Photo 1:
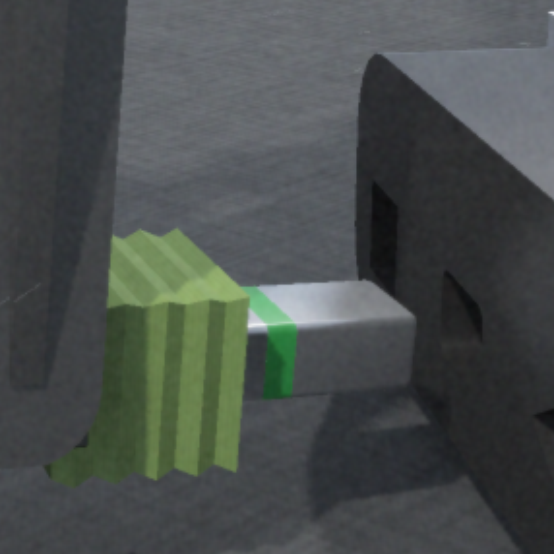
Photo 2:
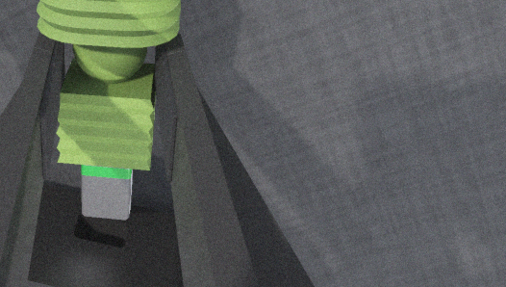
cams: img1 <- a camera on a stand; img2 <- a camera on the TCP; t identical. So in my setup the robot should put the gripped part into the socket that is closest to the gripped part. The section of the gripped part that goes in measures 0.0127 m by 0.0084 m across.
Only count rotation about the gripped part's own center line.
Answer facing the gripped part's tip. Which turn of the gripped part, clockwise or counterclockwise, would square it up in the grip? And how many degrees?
6° clockwise

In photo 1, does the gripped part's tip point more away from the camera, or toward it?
Away
